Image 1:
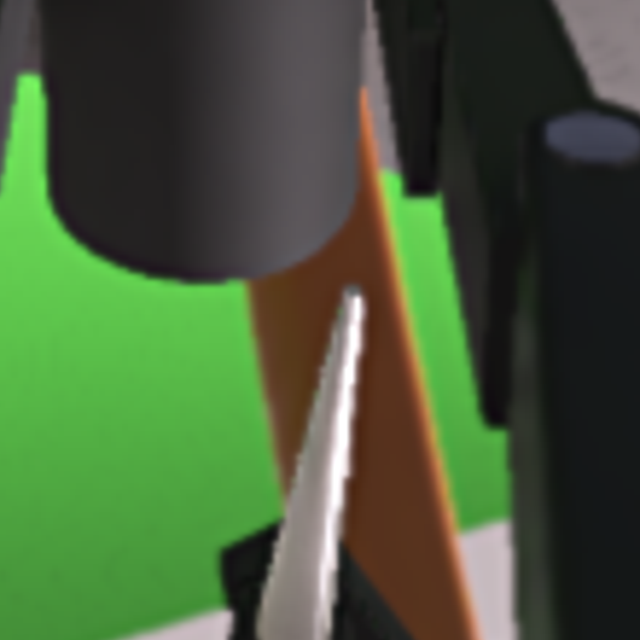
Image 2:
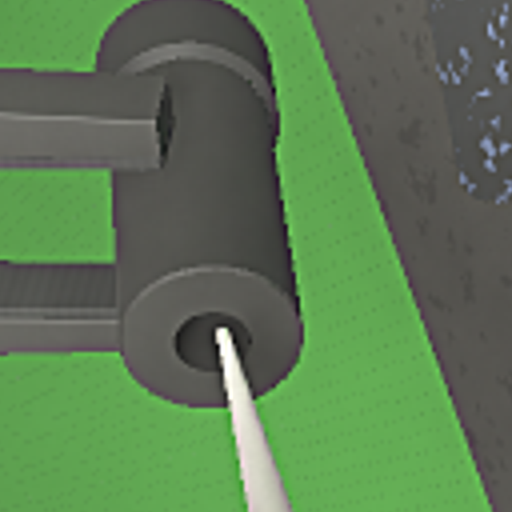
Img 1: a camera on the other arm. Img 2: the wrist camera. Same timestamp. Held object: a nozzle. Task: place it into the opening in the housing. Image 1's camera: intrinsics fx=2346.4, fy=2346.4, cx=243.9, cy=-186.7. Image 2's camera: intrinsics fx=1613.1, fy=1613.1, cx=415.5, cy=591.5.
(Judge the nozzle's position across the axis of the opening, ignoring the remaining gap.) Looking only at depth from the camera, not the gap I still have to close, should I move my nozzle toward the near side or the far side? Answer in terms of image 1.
Toward the near side.
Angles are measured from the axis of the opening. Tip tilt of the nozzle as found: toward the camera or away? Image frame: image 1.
As found, the tip is tilted 6° toward the camera.
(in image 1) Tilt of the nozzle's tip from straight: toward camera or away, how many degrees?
Toward, 6°
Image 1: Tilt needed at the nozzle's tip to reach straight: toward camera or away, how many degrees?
Away, 6°
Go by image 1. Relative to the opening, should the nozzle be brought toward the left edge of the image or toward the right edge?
It should be brought toward the left edge.
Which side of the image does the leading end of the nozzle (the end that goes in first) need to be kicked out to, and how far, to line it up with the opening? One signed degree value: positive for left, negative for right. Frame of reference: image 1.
4°
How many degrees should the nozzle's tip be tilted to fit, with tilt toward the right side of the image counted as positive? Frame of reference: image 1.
-4°
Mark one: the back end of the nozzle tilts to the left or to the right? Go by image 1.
left
